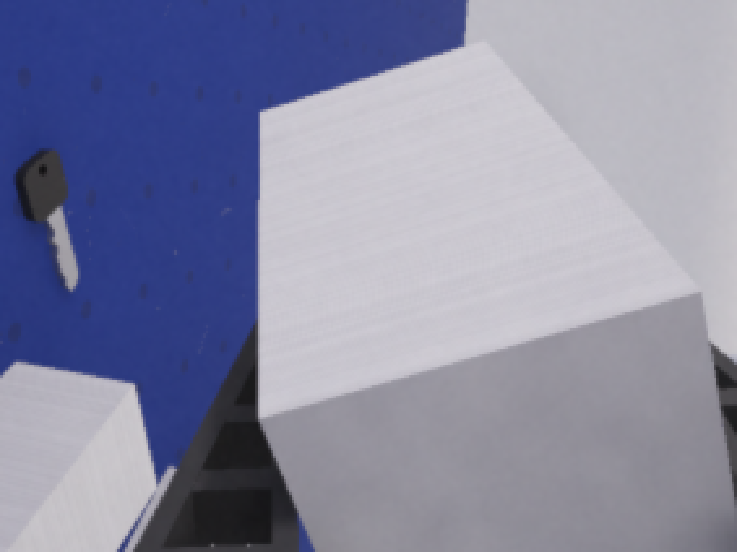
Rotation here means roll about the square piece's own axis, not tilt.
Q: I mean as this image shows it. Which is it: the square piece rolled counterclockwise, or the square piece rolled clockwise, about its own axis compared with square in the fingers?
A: counterclockwise
